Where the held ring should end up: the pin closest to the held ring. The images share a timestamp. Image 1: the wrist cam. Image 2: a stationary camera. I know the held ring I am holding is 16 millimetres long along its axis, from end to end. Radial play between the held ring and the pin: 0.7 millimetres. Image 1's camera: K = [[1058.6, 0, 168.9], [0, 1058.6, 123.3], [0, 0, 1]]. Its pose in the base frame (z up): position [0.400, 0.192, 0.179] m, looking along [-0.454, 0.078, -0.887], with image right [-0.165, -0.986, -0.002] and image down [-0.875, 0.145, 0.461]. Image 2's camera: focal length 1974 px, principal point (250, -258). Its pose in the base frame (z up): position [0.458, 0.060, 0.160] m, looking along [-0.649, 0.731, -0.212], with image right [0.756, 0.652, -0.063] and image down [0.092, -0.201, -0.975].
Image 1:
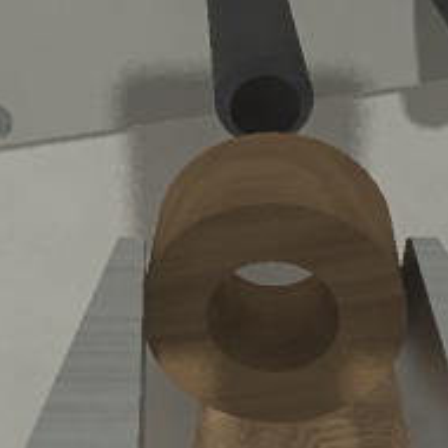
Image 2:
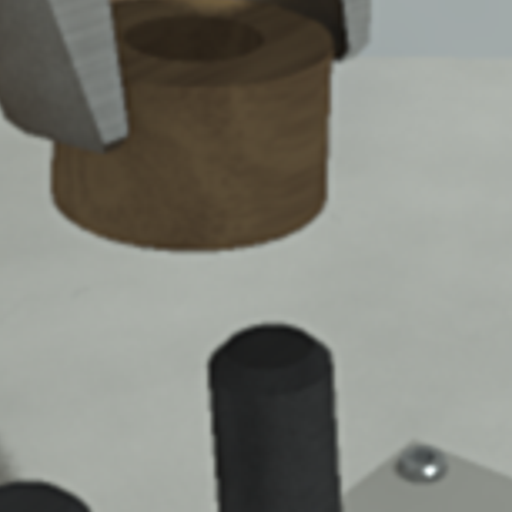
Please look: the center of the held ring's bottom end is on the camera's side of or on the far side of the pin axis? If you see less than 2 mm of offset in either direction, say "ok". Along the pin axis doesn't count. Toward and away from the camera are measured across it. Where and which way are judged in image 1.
Far side
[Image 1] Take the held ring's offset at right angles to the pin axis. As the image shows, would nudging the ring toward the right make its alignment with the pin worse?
No
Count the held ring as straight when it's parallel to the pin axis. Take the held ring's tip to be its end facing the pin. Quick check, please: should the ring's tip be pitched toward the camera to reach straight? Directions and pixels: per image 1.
Yes
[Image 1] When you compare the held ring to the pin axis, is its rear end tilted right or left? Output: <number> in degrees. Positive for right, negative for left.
-5
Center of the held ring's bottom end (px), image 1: (273, 236)
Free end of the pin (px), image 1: (265, 107)
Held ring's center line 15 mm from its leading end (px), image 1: (272, 310)
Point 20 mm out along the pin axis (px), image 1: (280, 190)
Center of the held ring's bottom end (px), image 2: (189, 193)
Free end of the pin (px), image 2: (268, 345)
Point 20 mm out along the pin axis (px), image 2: (256, 155)
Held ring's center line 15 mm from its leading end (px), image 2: (193, 51)
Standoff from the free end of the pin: 12.7 mm
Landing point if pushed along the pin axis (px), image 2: (198, 309)
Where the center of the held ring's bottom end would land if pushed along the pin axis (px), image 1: (265, 181)
